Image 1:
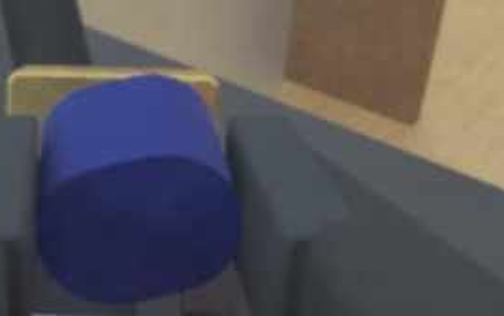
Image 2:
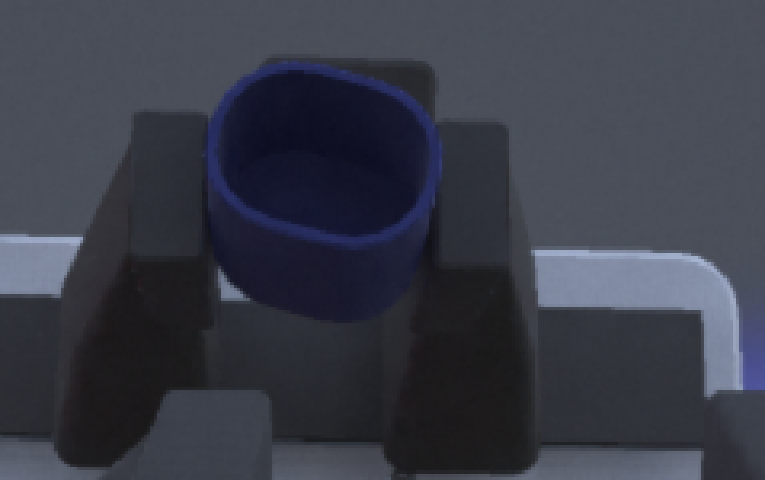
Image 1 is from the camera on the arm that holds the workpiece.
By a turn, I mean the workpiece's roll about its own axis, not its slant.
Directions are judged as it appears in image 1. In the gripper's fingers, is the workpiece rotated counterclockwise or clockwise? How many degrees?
15 degrees counterclockwise

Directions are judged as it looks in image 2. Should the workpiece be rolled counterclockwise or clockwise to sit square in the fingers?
counterclockwise

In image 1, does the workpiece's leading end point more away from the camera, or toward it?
away

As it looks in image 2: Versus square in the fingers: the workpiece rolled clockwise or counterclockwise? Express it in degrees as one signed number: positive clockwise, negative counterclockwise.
+15

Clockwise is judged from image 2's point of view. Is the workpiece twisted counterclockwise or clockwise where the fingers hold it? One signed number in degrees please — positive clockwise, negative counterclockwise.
+15
